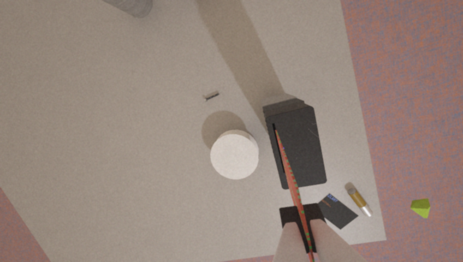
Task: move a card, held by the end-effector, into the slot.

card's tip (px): (282, 159)
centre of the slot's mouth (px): (279, 148)
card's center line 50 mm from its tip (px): (293, 194)
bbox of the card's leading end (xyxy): [275, 131, 289, 185]
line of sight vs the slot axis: 21 deg
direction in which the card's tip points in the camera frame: [0.15, -0.25, 0.96]
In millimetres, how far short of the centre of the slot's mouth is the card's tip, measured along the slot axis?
Unclear at this size: probably 21 to 40 mm. A closer look would help.
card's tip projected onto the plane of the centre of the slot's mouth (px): (278, 147)
